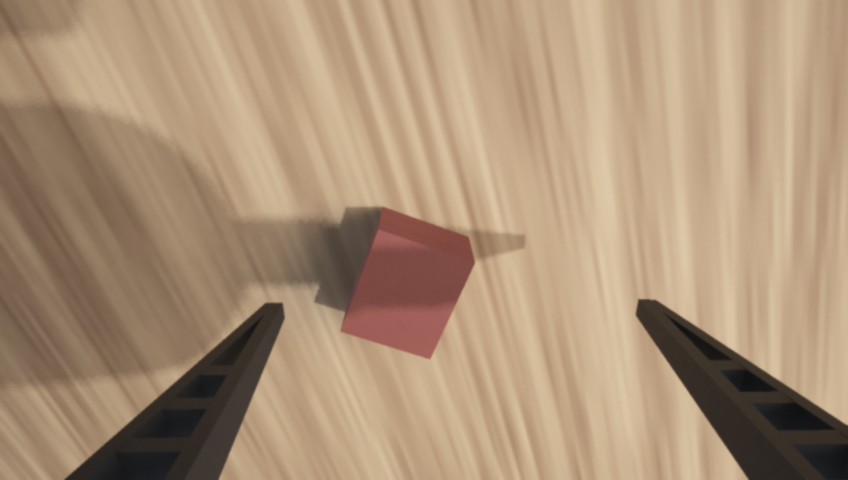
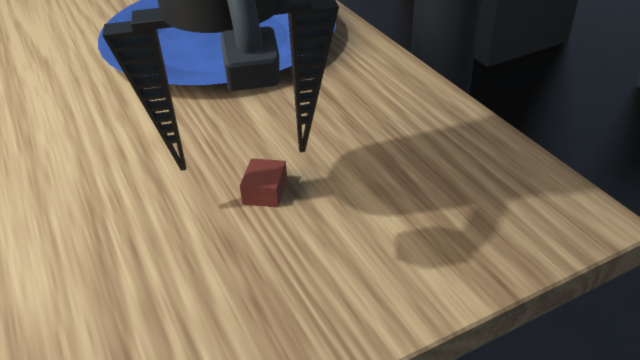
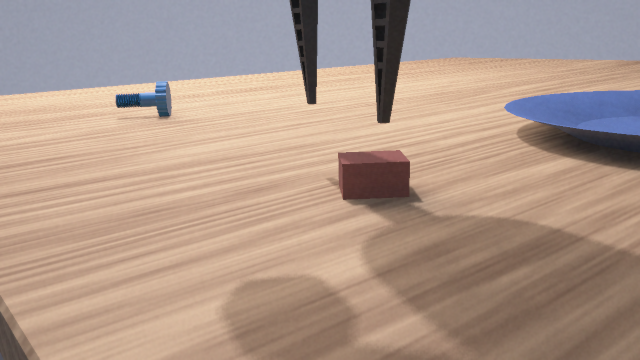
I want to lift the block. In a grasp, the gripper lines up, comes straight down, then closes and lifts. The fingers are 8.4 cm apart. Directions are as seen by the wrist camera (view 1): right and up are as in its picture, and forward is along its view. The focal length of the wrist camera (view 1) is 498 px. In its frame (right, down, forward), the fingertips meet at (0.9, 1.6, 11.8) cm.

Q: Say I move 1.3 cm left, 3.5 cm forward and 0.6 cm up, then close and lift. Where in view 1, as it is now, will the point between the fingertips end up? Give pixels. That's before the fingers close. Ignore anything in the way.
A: (409, 274)

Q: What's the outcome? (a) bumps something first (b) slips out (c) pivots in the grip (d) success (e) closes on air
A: d
